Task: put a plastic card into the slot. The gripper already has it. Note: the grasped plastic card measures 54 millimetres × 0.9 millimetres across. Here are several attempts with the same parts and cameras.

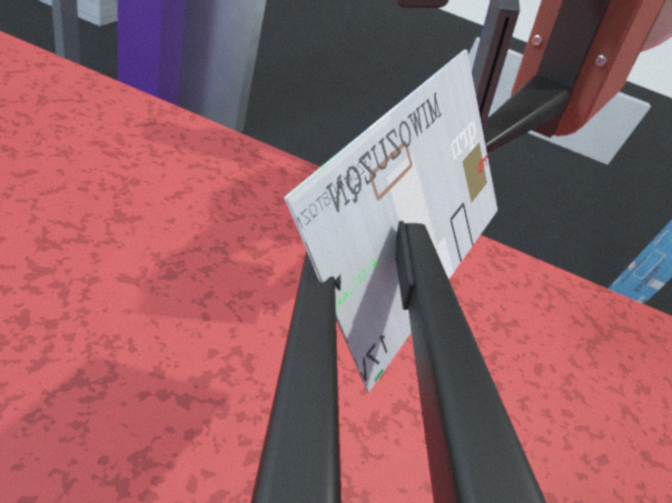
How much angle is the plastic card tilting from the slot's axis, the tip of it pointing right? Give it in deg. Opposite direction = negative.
21
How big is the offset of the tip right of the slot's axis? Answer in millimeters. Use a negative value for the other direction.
-0.8
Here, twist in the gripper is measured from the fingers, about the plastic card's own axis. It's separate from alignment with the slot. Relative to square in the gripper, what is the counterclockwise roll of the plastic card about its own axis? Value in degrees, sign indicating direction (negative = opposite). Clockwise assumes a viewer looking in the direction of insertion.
26
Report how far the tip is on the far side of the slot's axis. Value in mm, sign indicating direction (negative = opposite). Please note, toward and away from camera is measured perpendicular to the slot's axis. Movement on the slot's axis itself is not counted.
-3.3
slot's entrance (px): [485, 94]

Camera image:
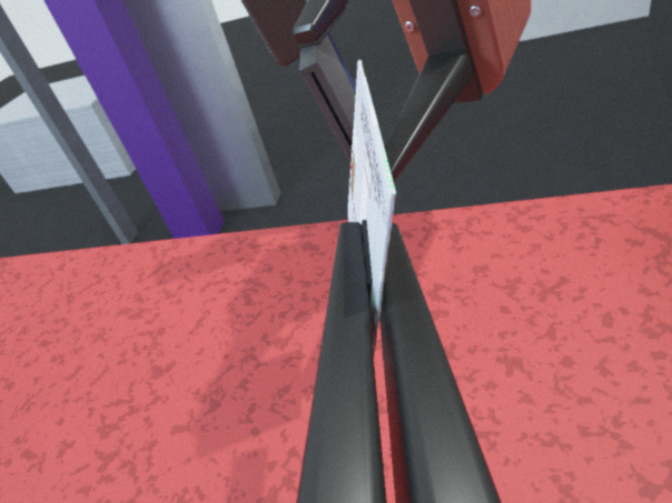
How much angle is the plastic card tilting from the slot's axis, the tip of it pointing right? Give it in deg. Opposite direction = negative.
-1
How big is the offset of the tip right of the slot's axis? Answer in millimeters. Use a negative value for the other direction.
2.2
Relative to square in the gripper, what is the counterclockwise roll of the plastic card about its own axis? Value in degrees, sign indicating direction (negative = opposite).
0
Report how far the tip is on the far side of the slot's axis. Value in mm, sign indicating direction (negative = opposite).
-2.4
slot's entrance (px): [347, 137]

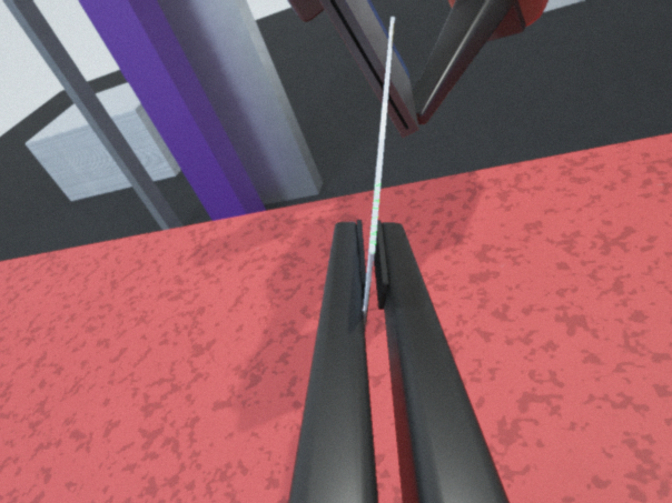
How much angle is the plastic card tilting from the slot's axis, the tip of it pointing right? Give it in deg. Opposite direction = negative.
6
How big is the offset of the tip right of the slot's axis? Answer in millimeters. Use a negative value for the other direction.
3.1
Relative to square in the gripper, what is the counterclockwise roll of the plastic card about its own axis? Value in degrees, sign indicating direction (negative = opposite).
2
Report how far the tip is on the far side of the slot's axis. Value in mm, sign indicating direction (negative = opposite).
7.8
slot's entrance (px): [371, 66]

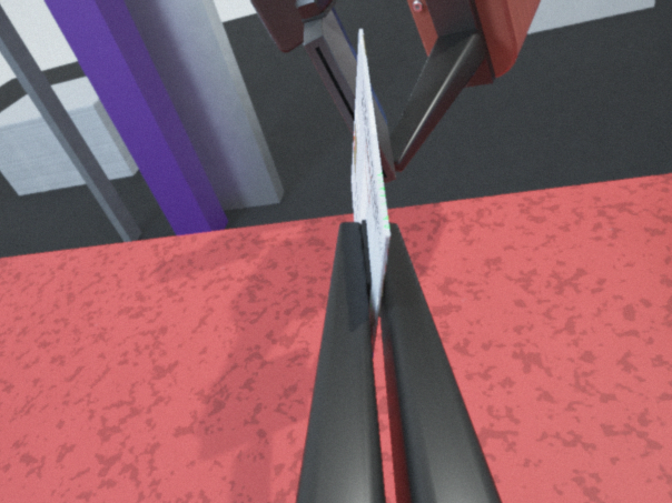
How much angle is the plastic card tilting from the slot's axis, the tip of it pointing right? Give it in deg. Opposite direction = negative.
0
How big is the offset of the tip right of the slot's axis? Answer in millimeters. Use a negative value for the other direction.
0.6
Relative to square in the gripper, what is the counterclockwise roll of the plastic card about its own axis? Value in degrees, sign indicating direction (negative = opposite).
2
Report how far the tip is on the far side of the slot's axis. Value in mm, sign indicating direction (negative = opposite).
-2.5
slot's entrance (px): [355, 119]

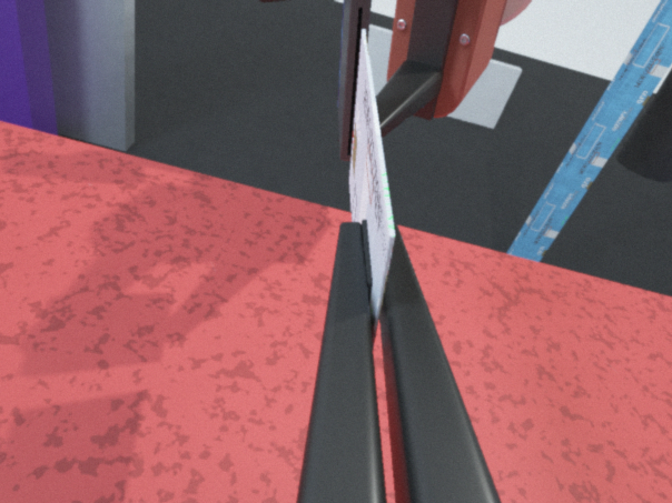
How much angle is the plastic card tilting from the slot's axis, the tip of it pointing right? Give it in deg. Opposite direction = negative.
0
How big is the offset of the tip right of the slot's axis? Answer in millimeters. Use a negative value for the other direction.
0.0
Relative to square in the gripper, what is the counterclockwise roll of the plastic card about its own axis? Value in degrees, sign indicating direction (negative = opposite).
0
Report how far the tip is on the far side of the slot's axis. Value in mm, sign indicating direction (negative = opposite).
0.0
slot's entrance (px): [354, 89]
